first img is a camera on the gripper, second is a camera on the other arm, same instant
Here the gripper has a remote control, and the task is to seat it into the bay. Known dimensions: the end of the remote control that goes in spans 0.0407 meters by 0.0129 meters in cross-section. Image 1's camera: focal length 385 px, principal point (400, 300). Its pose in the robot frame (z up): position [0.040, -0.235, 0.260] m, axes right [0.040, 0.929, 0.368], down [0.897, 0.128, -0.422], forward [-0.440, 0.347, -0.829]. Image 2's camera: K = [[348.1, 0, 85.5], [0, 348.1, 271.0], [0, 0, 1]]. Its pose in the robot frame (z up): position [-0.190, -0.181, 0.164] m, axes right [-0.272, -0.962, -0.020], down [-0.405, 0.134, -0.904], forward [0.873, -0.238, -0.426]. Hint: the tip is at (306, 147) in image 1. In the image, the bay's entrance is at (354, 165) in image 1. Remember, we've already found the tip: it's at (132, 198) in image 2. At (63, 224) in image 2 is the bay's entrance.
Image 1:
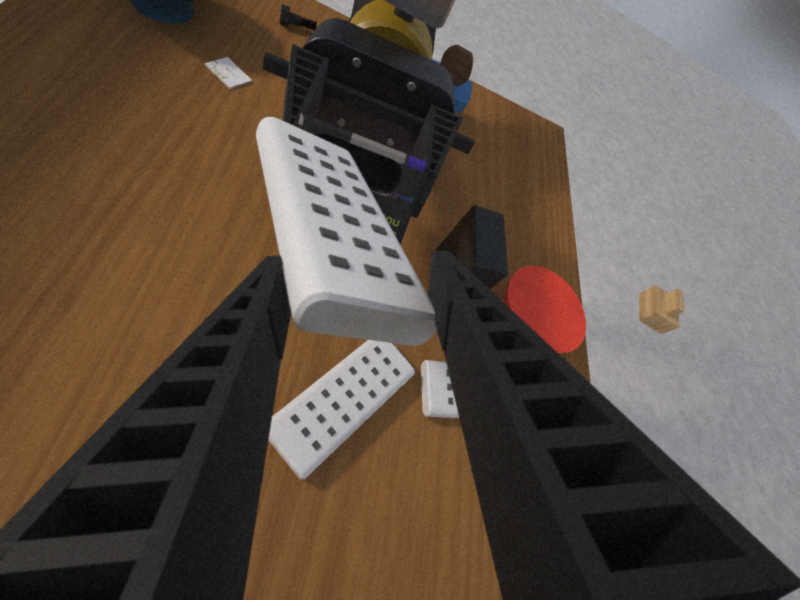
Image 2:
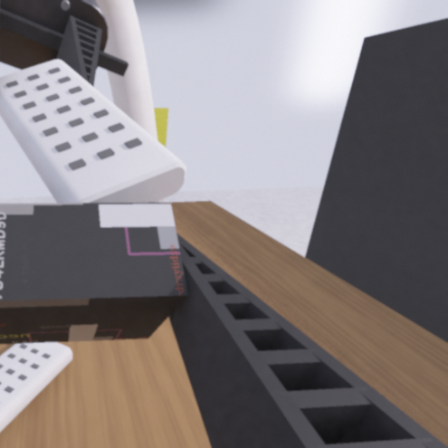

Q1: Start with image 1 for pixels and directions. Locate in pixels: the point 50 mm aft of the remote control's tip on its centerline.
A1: (331, 211)

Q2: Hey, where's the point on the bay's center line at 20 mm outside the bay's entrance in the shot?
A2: (354, 168)

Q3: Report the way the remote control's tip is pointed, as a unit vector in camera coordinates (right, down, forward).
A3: [-0.33, -0.69, 0.65]

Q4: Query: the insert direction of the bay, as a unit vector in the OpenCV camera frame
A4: [-0.11, -0.38, 0.92]

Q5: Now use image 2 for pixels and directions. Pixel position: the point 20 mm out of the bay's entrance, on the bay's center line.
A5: (62, 171)

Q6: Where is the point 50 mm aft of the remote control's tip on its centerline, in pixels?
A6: (69, 129)

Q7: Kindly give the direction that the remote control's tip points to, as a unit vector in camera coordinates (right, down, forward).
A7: [0.42, 0.68, -0.60]

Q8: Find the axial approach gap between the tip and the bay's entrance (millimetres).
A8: 9 mm

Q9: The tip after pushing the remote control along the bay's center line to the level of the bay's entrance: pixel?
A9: (135, 223)

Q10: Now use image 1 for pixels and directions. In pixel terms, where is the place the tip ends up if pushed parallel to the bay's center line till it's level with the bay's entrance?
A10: (308, 147)

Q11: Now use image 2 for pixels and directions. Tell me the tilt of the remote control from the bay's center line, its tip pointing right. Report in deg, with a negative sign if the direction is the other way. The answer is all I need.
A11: 23

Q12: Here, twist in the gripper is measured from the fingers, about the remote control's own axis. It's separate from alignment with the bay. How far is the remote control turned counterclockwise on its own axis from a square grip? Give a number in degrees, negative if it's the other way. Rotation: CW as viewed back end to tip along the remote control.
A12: -30

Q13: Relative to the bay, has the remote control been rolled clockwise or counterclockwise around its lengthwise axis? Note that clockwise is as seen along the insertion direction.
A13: Clockwise

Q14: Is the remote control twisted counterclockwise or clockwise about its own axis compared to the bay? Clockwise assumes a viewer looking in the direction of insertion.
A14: Clockwise

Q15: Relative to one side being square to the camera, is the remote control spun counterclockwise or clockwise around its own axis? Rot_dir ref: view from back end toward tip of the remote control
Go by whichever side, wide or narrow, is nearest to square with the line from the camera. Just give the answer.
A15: Counterclockwise

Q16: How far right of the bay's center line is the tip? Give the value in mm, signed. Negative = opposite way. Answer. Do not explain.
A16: 21

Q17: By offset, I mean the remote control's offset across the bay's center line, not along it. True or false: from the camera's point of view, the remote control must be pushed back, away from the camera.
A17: False

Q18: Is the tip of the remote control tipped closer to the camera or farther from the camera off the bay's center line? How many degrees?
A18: Closer, 14°

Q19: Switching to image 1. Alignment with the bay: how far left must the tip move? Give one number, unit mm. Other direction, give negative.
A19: -20

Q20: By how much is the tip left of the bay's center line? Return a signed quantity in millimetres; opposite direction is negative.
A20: 20
